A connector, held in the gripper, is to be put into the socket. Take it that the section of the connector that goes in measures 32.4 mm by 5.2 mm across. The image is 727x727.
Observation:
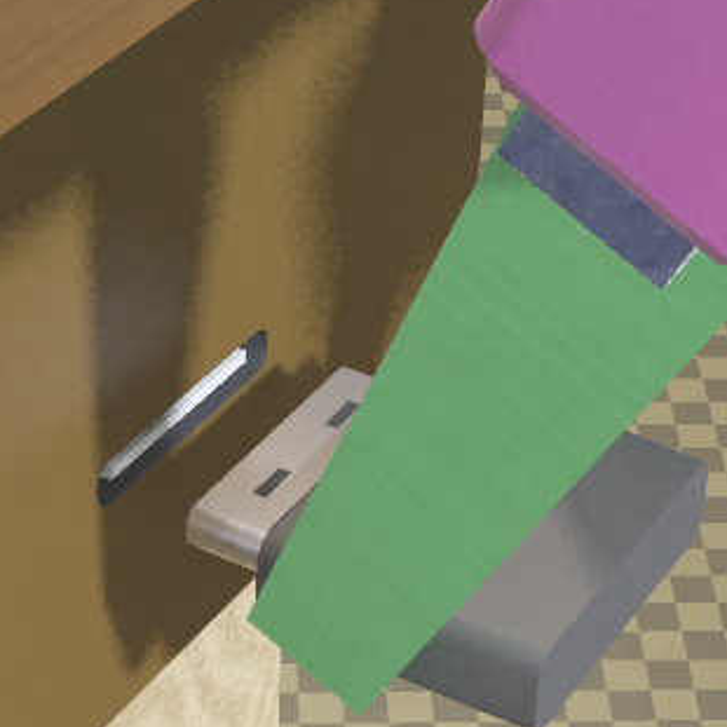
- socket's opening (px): x=186, y=416
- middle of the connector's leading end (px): x=268, y=451
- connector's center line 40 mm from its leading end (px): x=600, y=583
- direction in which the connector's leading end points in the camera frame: [-0.86, -0.34, 0.38]
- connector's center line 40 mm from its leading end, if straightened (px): x=600, y=583
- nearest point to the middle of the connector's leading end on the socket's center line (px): x=269, y=449
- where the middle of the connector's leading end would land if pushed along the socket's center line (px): x=184, y=418

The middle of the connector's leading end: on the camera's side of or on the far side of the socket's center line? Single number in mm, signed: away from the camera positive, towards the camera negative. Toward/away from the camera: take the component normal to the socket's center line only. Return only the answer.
-0.1

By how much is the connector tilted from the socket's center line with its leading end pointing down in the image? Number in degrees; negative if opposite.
0.1

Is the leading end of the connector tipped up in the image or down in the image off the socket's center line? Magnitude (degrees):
down, 0.1°

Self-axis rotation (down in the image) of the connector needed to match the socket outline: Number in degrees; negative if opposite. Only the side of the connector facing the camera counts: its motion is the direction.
0.0
